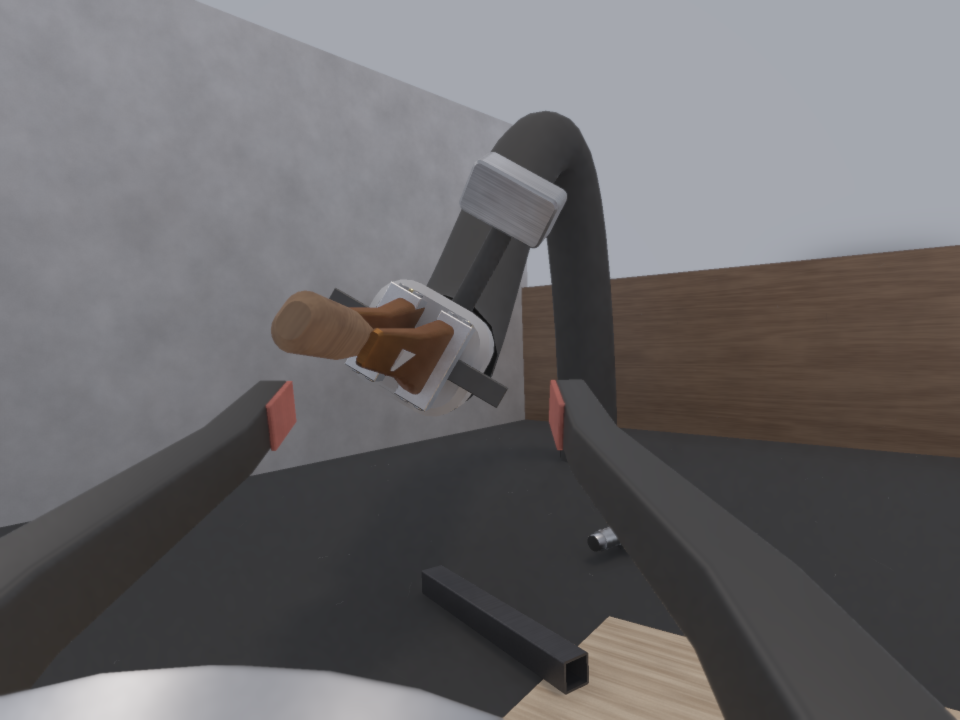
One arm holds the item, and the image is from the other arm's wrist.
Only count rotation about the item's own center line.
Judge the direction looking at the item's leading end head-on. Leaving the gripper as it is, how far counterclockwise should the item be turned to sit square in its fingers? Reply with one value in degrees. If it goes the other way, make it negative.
6
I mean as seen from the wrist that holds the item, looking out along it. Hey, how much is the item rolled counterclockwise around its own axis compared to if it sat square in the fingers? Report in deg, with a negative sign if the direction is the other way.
6
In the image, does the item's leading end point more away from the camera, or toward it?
toward
